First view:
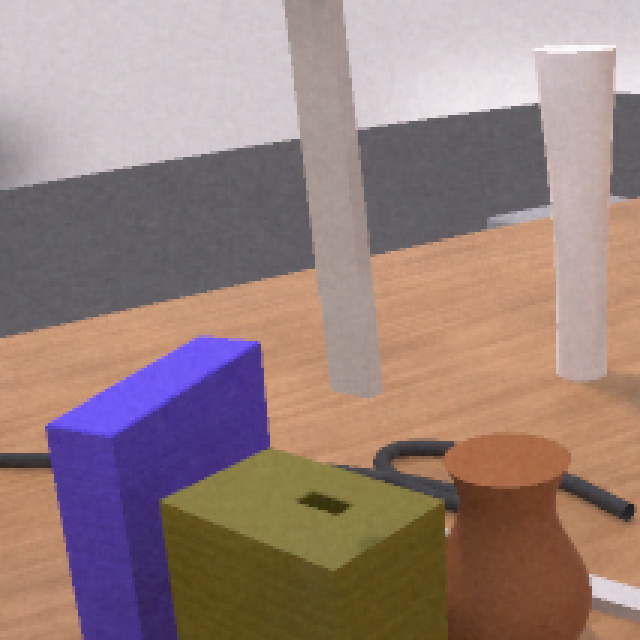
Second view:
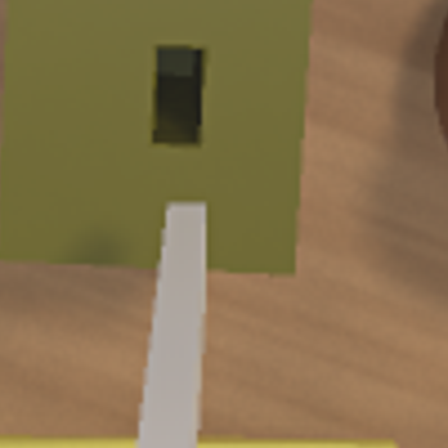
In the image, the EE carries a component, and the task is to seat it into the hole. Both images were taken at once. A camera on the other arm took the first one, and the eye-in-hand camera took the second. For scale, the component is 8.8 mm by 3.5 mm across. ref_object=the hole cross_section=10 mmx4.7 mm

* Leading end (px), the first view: (356, 391)
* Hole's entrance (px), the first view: (324, 502)
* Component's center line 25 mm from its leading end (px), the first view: (341, 251)
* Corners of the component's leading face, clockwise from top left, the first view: (330, 391), (342, 383), (382, 392), (370, 399)
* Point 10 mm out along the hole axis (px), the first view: (320, 453)
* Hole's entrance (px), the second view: (178, 97)
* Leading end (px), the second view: (186, 250)
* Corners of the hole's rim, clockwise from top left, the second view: (157, 47), (204, 49), (199, 146), (152, 144)
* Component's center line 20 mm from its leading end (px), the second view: (180, 322)
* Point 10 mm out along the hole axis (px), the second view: (180, 121)
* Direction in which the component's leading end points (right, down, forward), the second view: [0.04, -0.15, 0.99]
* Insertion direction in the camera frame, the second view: [0.00, -0.15, 0.99]
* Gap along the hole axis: 23 mm
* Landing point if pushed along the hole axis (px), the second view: (182, 181)
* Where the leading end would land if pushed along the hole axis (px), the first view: (363, 513)
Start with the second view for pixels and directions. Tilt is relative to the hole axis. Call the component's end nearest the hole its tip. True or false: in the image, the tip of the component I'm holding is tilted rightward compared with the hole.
True
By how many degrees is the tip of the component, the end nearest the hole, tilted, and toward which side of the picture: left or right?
3° to the right
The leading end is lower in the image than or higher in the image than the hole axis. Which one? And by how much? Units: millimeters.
9 mm lower
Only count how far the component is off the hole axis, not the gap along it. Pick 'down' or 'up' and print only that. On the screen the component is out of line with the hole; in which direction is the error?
down
